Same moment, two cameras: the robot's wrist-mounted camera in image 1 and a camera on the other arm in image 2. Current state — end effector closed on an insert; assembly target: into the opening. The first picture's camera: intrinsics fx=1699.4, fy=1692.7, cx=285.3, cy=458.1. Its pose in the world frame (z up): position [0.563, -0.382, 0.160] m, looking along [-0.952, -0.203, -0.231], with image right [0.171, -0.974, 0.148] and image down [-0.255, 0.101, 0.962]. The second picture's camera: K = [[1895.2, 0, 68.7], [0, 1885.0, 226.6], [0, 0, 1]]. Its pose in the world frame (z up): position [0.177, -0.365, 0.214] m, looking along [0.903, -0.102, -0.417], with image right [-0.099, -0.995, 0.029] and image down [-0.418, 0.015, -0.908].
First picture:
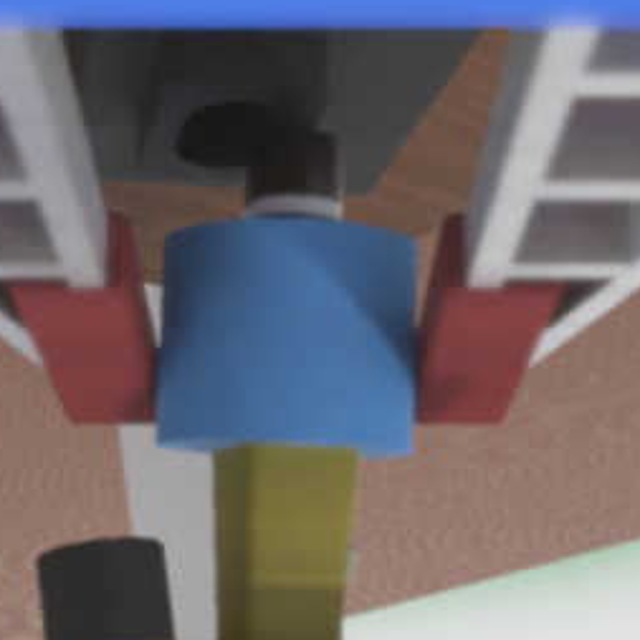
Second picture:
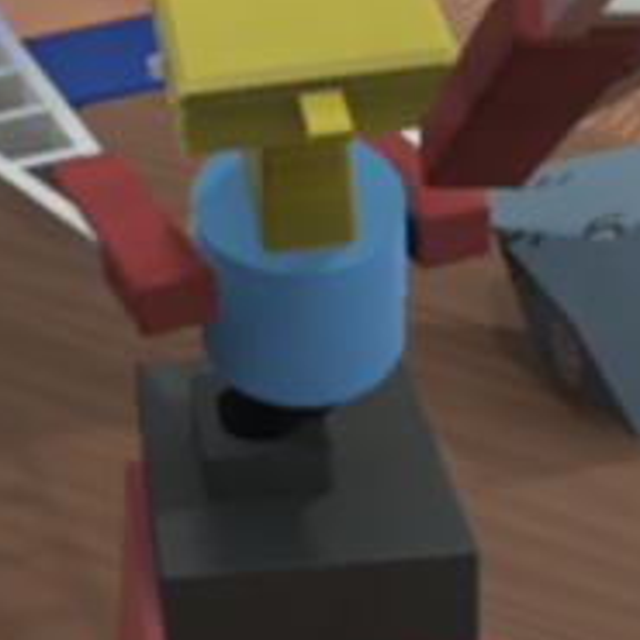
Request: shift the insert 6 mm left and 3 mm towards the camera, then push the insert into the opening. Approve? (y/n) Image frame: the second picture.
No. Tilt the insert's rear end 13 deg away from the camera, pivoting on its leading end. Then make that move, and guide it straight in.
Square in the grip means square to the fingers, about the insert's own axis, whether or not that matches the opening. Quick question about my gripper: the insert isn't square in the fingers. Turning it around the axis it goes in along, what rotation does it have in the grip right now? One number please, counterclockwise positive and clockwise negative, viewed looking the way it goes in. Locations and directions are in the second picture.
-13°
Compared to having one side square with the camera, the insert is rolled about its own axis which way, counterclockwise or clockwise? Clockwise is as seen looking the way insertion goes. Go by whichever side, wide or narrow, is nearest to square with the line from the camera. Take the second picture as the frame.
counterclockwise
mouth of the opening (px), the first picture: (230,136)
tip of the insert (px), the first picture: (294,143)
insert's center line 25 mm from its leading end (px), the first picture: (285,376)
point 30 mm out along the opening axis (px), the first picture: (240,402)
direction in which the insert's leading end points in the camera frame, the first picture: [0.04, -1.00, 0.05]
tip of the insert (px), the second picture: (302,388)
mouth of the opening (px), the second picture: (258,410)
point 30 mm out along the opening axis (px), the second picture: (249,212)
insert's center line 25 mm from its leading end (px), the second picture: (298,246)
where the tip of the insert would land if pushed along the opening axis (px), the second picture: (302,398)
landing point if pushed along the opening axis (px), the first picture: (293,130)
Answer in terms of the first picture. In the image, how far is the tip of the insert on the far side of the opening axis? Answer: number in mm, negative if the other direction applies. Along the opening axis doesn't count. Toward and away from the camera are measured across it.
-1
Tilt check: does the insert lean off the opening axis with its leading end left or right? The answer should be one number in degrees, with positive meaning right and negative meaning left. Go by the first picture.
5
